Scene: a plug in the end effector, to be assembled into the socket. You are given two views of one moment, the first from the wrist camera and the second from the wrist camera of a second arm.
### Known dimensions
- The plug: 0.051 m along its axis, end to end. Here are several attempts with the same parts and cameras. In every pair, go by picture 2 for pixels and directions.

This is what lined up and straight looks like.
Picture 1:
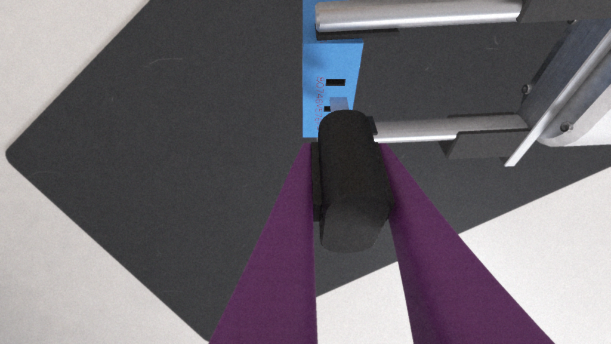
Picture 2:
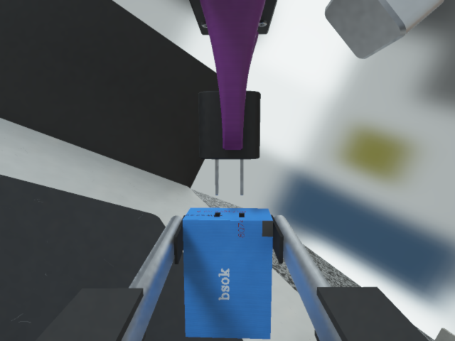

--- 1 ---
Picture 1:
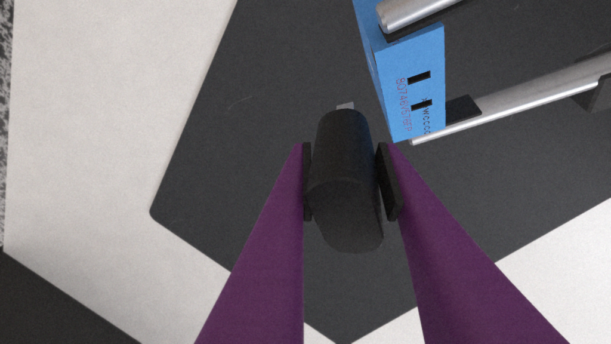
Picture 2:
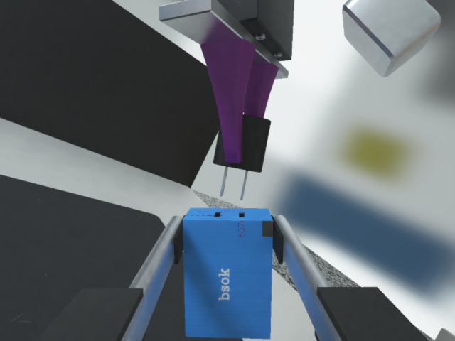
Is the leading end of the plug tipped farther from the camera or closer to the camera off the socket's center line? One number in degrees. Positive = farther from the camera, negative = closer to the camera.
-4.7

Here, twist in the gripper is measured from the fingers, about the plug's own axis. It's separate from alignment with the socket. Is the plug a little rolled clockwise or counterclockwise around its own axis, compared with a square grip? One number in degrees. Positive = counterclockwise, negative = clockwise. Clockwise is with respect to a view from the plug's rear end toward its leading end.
19.8

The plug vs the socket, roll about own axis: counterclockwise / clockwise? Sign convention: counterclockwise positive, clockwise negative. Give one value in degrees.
-2.5

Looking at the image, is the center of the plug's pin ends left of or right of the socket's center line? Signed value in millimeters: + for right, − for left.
1
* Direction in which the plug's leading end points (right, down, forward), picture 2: [-0.18, 0.98, 0.06]
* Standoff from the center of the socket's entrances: 3 mm

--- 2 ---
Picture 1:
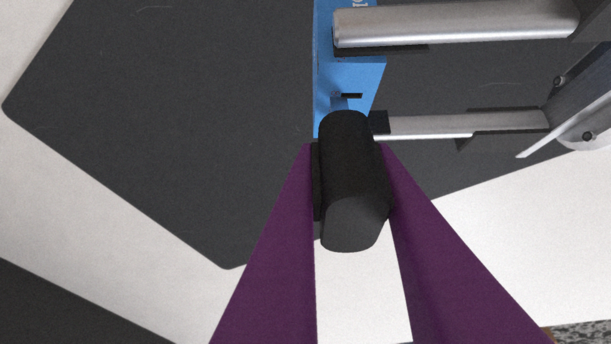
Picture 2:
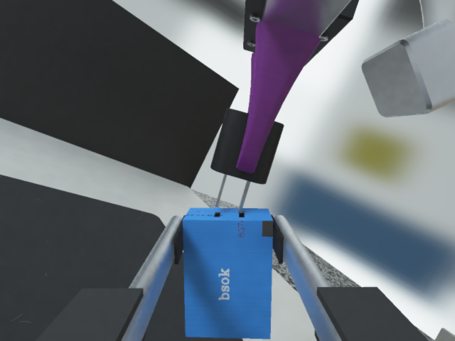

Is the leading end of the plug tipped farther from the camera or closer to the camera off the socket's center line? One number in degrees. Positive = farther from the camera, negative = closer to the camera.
1.2

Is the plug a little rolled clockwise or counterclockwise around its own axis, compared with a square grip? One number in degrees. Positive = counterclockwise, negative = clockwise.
0.0

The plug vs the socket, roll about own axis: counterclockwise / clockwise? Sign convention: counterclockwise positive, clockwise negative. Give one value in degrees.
0.0

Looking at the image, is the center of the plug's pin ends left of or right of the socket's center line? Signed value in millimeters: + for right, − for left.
-1
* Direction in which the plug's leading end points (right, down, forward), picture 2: [-0.28, 0.95, 0.15]
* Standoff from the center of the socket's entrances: 2 mm
